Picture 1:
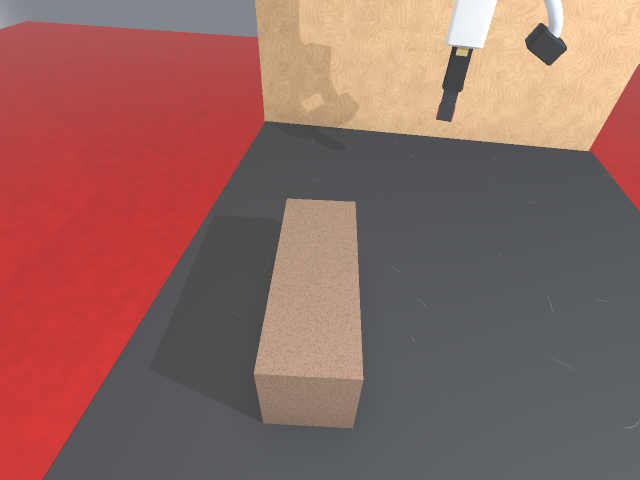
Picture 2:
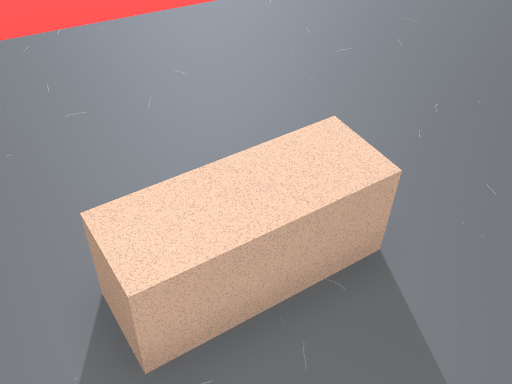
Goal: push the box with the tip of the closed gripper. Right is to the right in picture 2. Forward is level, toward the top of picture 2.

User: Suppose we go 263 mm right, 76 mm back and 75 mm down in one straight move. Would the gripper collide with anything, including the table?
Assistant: Yes.
